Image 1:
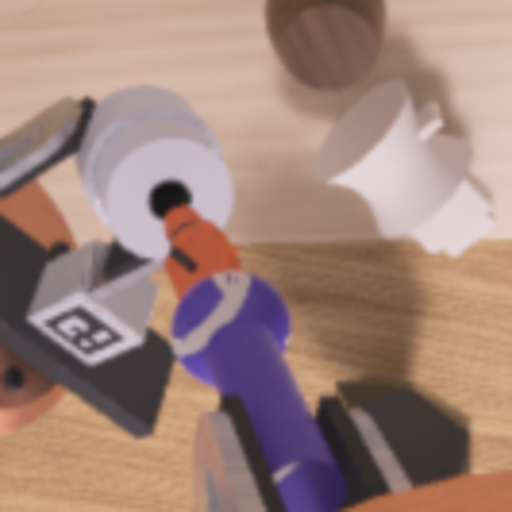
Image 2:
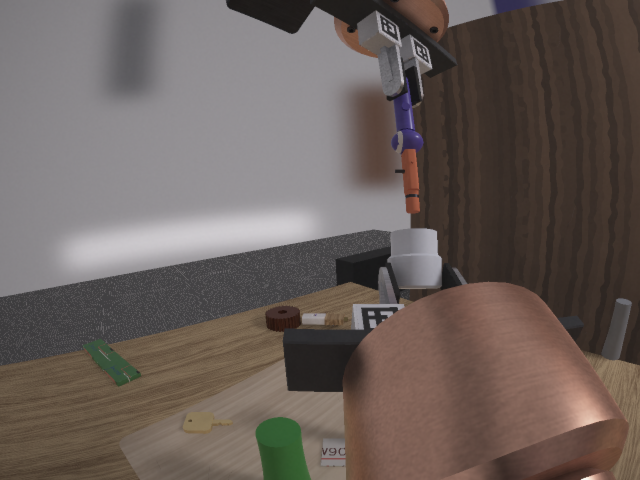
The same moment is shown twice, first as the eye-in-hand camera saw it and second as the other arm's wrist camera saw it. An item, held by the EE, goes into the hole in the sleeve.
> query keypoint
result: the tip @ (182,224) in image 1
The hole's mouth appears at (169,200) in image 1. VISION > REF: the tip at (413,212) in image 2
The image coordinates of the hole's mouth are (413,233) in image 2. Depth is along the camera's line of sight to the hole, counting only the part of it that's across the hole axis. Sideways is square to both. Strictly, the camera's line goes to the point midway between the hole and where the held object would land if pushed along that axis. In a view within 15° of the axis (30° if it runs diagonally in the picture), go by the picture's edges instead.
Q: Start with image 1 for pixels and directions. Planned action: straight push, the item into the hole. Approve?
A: Yes. It's lined up and straight, so guide it straight in.
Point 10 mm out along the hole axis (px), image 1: (183,225)
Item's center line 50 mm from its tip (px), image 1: (260,397)
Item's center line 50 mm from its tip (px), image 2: (403,112)
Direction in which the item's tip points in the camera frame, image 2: [0.01, 0.99, -0.14]
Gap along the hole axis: 9 mm
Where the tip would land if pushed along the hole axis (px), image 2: (413,233)
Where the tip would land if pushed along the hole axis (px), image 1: (169,201)
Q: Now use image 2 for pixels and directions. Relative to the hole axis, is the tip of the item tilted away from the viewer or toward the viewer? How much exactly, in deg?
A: Away, 2 degrees
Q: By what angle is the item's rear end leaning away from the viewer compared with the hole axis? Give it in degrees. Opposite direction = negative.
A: -2
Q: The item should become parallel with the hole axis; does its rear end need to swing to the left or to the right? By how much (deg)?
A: Right, 1 degree
